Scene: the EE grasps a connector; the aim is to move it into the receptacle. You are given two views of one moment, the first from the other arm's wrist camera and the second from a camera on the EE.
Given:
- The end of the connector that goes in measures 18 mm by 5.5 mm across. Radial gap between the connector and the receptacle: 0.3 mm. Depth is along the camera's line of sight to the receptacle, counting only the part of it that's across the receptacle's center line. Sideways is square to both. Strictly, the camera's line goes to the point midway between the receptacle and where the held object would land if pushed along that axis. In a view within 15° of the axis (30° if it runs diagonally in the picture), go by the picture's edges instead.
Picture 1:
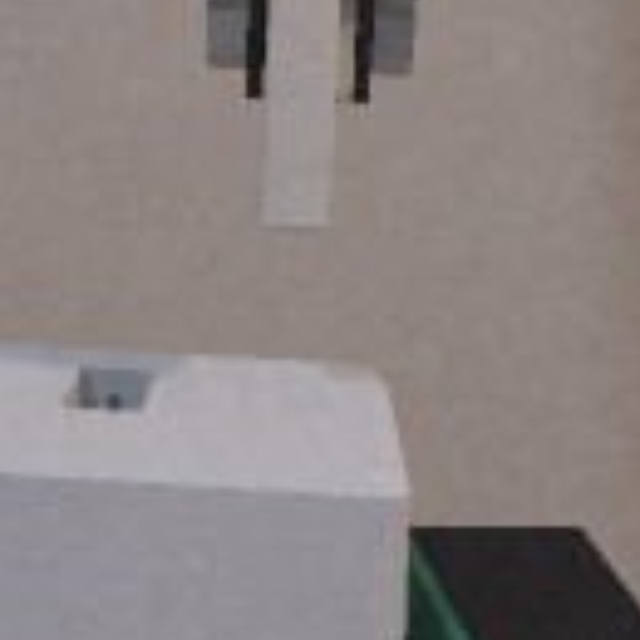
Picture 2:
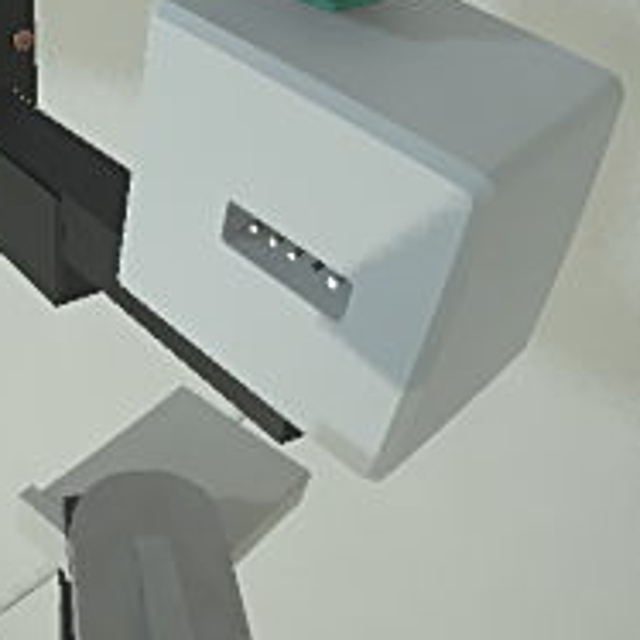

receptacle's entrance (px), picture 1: (110, 388)
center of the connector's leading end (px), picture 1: (293, 231)
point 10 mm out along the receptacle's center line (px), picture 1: (114, 262)
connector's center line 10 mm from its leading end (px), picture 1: (298, 108)
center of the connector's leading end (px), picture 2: (241, 442)
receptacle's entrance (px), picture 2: (283, 260)
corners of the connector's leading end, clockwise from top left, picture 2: (182, 382), (313, 471), (301, 502), (175, 414)
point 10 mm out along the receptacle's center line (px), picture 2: (221, 297)
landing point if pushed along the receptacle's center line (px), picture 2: (314, 391)
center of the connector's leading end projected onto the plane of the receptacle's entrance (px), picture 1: (287, 380)
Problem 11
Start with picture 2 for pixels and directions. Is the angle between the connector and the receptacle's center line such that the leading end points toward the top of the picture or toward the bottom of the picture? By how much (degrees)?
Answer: up, 6°
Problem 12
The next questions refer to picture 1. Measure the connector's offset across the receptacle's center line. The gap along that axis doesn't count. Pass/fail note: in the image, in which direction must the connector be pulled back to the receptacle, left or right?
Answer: Left
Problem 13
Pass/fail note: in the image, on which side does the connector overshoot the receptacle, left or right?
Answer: Right
